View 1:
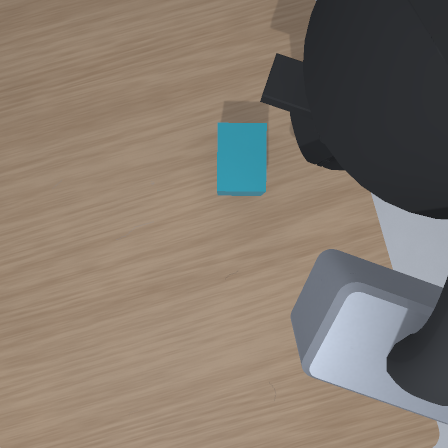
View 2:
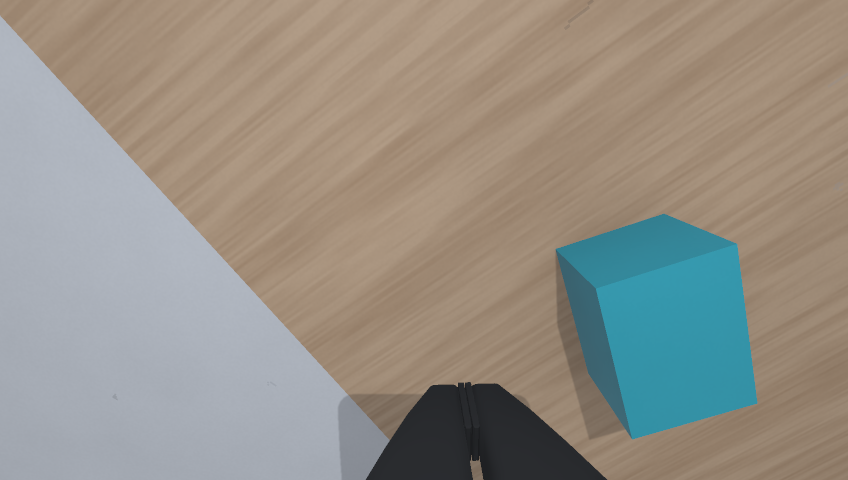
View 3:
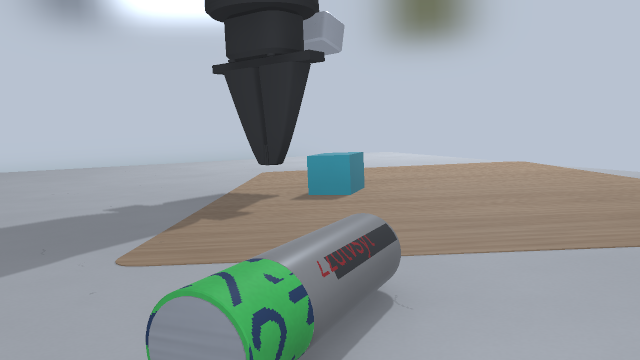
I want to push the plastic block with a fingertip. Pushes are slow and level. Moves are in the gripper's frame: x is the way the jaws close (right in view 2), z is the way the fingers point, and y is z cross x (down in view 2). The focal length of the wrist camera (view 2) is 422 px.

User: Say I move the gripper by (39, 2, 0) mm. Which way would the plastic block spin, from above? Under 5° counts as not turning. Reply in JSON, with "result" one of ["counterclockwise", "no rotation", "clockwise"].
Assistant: {"result": "counterclockwise"}
